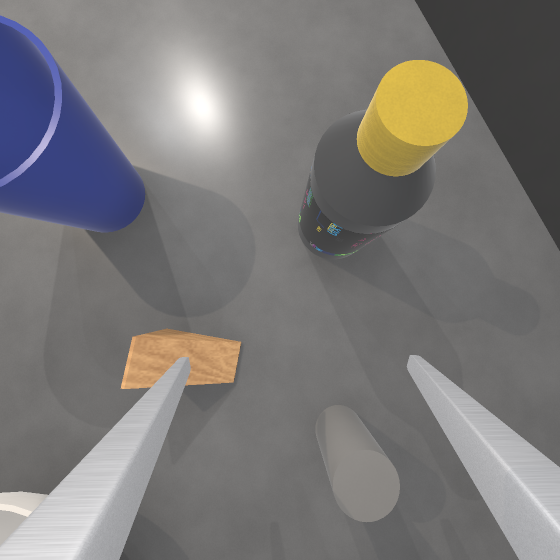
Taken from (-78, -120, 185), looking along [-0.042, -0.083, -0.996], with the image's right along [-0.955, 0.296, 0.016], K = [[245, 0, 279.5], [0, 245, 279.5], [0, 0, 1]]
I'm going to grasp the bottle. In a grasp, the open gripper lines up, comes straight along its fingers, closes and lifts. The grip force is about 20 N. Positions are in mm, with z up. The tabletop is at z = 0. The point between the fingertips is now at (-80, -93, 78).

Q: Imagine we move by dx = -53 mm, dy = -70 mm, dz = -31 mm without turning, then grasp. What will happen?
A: It's held firmly, and lifts cleanly.

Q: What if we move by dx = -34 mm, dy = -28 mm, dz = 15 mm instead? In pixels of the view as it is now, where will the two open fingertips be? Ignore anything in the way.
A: (242, 273) and (487, 272)

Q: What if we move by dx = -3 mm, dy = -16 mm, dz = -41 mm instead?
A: (210, 317) and (366, 316)

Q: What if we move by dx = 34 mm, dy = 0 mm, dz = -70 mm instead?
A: (178, 353) and (310, 352)

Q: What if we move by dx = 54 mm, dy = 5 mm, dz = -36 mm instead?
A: (121, 385) and (287, 384)

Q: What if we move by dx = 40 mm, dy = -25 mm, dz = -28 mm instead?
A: (123, 327) and (296, 326)

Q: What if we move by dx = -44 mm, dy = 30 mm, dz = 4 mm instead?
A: (310, 404) and (537, 401)

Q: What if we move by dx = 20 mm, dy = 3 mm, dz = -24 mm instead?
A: (169, 368) and (348, 366)

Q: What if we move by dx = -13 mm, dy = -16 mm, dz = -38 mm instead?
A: (226, 312) and (385, 312)
